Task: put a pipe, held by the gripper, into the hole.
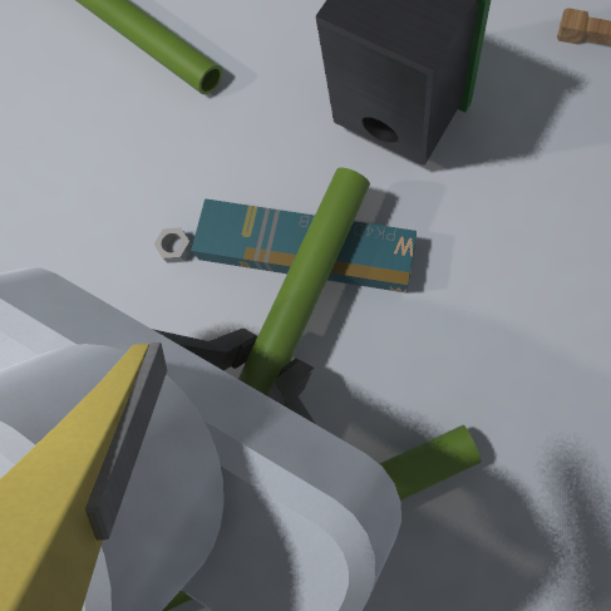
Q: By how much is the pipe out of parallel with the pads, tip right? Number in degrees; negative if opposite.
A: -7
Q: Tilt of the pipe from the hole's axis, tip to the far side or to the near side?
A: far side
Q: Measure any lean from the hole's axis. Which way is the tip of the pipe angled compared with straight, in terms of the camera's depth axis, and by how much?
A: Away from the camera, 2°
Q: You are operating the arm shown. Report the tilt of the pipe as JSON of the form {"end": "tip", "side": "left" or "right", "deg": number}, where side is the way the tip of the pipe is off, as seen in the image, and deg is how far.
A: {"end": "tip", "side": "left", "deg": 6}
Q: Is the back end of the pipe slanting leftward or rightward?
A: It slants rightward.
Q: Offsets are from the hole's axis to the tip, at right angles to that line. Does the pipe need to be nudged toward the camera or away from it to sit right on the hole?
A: Toward it
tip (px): [353, 177]
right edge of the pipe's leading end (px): [369, 185]
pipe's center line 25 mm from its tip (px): [328, 231]
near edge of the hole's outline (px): [384, 123]
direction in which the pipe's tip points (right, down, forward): [0.39, -0.88, 0.29]
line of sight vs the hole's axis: 67 degrees
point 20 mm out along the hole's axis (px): [355, 170]
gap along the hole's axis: 22.5 mm
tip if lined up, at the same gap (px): [352, 175]
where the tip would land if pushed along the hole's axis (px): [380, 133]
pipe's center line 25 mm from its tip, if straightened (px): [321, 229]
